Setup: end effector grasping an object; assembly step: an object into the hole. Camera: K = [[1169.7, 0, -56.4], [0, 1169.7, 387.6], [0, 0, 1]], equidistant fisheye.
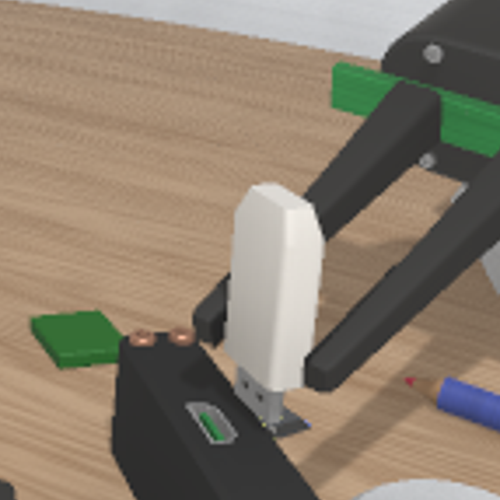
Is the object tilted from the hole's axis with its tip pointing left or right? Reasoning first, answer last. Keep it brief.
Tip at [260, 407]
30 mm back along its center line: [274, 271]
If it were straight, that would be at [279, 270]
The difference has a component of 4.8 px left
At about 5.16 px/mm, that's 4.8 / 5.16 = 0.9 mm
Its top leans asin(0.9 / 30) = 2° that way, so its tip points right
Answer: Right

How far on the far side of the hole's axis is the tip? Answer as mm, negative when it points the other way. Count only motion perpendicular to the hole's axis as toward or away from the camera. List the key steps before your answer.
Tip at [260, 407], hole at [213, 422]
Gap along the axis ≈ 2.8 mm
Pushed straight in, it lands at [258, 419]
Its miss has a component of 9.4 px to the far side
Scale that way ≈ 2.37 px/mm
Offset = 9.4 / 2.37 = 4.0 mm
Answer: 4.0

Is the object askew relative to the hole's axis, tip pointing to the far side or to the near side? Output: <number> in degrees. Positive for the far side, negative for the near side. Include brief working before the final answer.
If it were straight, the object would be seen about 62° from end-on
It's seen about 61° from end-on
Its top leans 62 - 61 = 1° to the near side, so its tip points to the far side
Answer: 1

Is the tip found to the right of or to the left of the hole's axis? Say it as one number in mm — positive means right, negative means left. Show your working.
Tip at [260, 407], hole at [213, 422]
Gap along the axis ≈ 2.8 mm
Pushed straight in, it lands at [258, 419]
Its miss has a component of 44.1 px right
Scale that way ≈ 4.88 px/mm
Offset = 44.1 / 4.88 = 9.0 mm
Answer: 9.0
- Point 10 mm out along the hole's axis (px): [218, 378]
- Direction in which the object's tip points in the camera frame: [0.03, 0.88, 0.48]
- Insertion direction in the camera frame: [-0.01, 0.88, 0.47]
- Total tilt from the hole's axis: 2°
